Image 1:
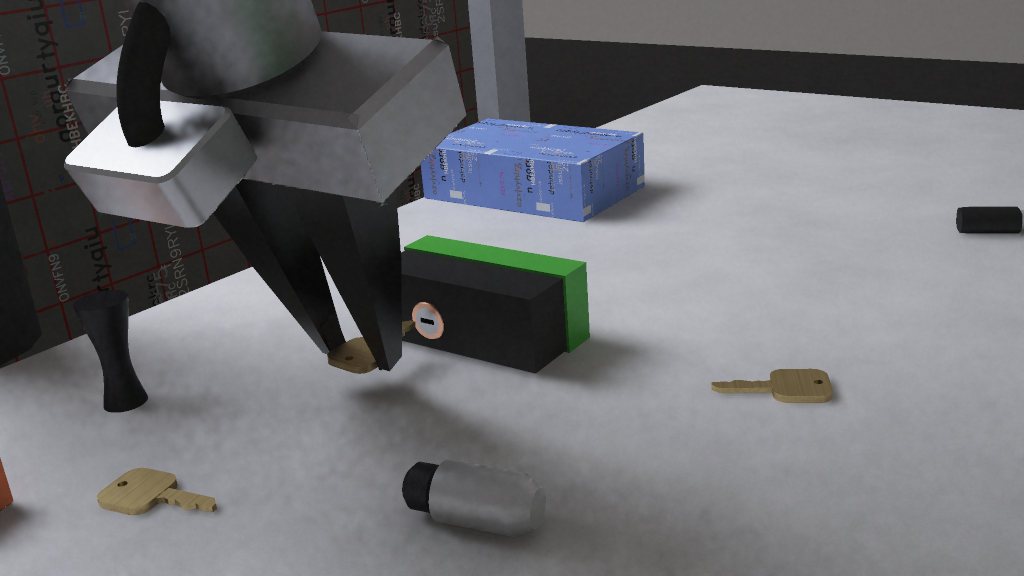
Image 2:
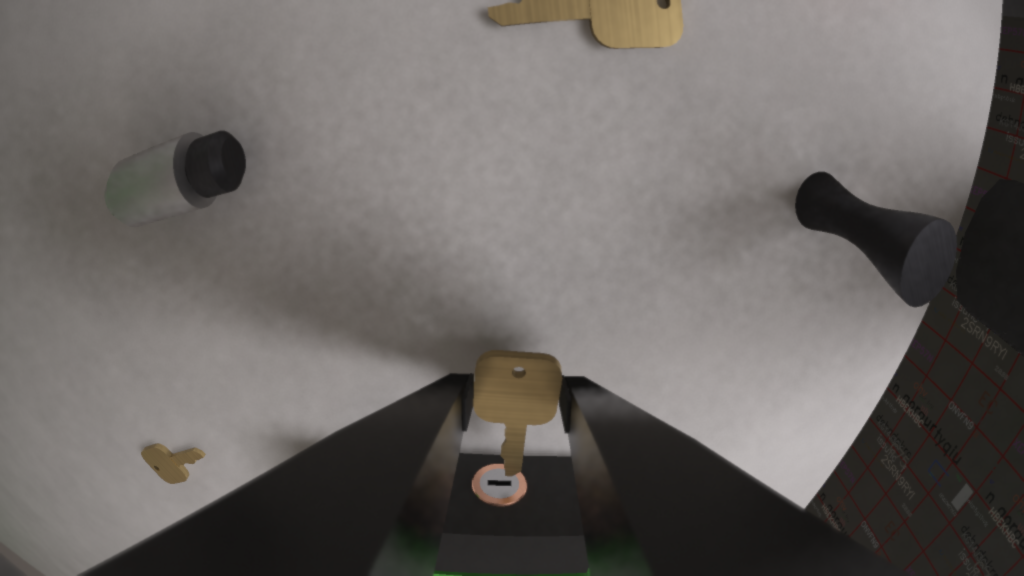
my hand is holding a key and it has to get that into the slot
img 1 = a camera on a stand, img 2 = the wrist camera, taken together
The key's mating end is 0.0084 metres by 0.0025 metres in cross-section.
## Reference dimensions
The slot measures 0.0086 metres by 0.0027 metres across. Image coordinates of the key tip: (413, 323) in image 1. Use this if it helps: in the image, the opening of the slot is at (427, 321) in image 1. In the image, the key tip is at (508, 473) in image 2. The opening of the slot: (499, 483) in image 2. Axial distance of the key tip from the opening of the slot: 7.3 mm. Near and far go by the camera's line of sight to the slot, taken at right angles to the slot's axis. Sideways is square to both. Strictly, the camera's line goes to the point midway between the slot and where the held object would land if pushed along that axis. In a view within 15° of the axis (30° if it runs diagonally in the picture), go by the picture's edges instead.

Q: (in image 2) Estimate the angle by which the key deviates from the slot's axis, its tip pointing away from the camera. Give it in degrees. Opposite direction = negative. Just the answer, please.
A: 0
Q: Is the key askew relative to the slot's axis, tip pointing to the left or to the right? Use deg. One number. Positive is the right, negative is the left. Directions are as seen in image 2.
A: 0
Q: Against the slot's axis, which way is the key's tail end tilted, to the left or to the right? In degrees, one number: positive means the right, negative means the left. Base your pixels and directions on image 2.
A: 0
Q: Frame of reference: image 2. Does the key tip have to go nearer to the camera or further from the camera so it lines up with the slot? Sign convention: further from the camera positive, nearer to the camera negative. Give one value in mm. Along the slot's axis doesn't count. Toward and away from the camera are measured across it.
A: +1.2
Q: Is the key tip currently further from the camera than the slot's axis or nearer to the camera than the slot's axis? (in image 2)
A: nearer
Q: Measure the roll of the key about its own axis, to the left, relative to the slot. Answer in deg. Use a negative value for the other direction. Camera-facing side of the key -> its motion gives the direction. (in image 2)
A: +2
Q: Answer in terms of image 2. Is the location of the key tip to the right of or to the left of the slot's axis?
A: right
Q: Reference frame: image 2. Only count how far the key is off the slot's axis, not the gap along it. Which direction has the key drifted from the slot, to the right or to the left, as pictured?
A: It has drifted to the right.
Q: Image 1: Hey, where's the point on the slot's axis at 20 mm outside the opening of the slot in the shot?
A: (401, 336)
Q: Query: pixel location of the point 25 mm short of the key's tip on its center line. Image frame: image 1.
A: (380, 343)
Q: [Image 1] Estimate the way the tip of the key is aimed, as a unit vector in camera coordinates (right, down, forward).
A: [0.56, -0.36, 0.75]
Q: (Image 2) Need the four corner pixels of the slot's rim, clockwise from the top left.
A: (487, 479), (511, 480), (511, 486), (487, 485)
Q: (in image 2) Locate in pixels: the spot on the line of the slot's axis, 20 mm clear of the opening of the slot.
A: (502, 446)
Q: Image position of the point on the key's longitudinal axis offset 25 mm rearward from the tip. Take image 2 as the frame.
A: (513, 423)
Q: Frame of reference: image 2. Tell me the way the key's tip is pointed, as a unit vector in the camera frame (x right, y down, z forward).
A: [-0.07, 0.90, 0.43]
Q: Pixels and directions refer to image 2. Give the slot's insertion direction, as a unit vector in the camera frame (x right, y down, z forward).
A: [-0.07, 0.90, 0.43]
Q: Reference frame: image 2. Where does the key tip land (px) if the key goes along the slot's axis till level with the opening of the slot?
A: (507, 486)
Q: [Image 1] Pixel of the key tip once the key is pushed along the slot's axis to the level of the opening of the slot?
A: (422, 317)
